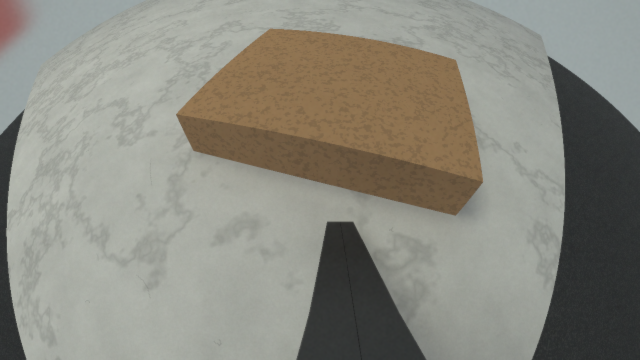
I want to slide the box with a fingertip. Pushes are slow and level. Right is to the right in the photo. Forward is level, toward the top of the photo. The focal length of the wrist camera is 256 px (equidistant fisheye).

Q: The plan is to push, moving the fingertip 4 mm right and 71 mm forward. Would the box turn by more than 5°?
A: No
